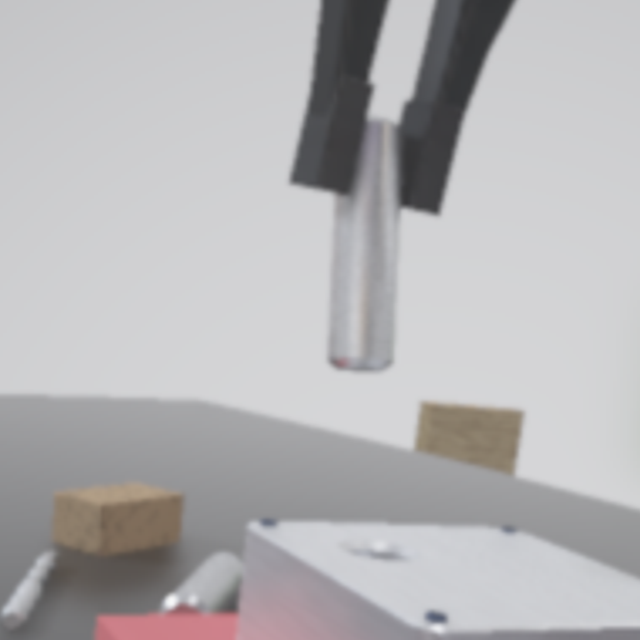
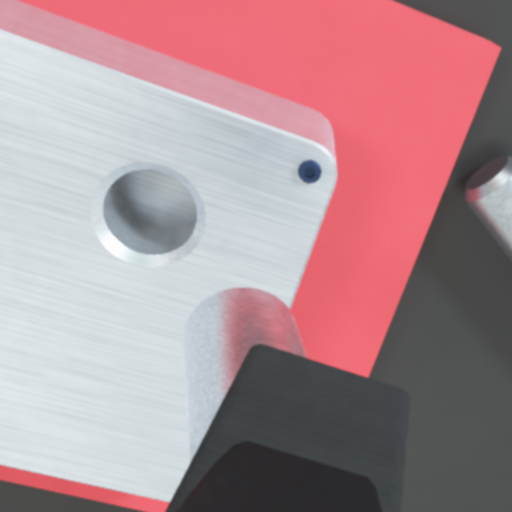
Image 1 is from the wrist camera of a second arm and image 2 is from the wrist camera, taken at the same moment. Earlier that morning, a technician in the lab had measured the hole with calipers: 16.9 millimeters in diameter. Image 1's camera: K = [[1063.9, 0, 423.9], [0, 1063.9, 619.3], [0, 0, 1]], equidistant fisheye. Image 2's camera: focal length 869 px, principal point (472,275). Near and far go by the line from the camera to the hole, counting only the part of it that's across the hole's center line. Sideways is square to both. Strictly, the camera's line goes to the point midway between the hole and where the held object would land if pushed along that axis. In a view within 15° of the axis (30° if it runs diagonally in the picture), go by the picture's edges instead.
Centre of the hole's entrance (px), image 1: (380,550)
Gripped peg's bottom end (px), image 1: (360,369)
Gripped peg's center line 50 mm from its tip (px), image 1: (368,173)
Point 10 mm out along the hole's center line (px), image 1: (386,508)
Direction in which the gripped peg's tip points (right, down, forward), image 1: [-0.04, 0.99, 0.14]
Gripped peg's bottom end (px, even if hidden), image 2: (239,332)
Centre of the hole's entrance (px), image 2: (148,215)
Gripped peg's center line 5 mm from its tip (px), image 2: (242,347)
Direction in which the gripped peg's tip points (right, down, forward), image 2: [-0.32, -0.38, 0.87]
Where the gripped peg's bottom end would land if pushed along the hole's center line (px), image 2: (256,243)
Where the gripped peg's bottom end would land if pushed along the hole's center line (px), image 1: (338,531)
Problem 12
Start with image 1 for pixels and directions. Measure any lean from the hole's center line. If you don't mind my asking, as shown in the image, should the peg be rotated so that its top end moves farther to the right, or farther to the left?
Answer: Its top end should move 5.6° farther to the right.
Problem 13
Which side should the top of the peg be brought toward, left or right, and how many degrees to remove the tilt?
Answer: Right, 5.6°
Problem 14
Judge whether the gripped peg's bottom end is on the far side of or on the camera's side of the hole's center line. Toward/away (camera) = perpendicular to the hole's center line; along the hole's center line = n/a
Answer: Far side
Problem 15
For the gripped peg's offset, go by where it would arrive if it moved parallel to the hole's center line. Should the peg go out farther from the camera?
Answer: No
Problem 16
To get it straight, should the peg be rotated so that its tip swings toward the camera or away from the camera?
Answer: Away from the camera
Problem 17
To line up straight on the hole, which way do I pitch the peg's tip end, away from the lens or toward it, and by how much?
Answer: Away from the lens, 7.3°
